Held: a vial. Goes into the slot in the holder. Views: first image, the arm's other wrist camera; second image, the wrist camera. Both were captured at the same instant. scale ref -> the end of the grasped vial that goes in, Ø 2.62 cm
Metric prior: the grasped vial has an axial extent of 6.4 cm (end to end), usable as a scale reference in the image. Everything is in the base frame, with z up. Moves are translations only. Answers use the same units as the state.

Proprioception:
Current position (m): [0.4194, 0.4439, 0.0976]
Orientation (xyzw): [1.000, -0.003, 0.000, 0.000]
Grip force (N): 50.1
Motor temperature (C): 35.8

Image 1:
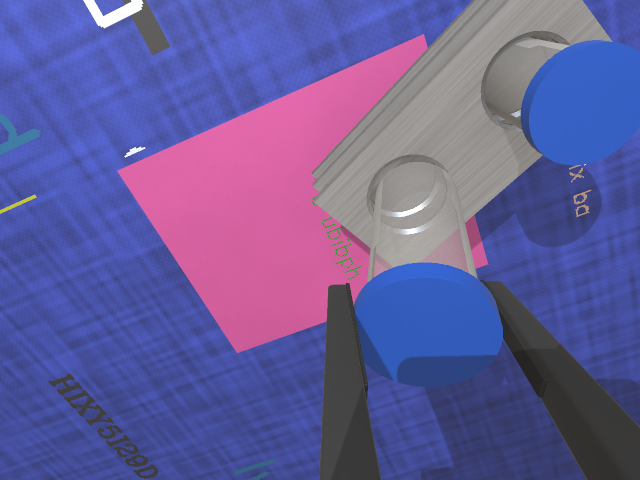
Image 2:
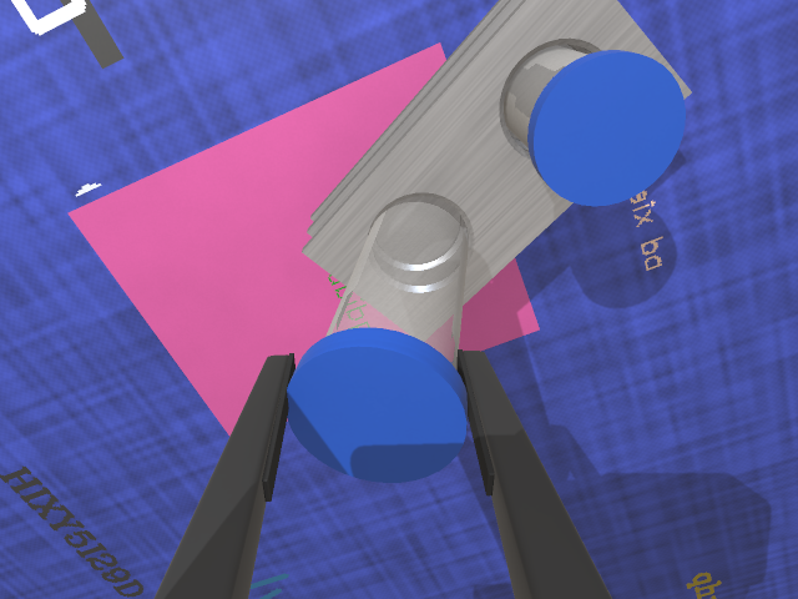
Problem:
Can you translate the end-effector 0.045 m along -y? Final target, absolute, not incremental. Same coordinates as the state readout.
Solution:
[0.4194, 0.3989, 0.0976]
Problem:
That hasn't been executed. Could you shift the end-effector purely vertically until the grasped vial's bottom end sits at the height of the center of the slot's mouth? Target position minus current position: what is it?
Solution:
[0.0000, 0.0000, -0.0169]
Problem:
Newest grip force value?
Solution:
50.1 N
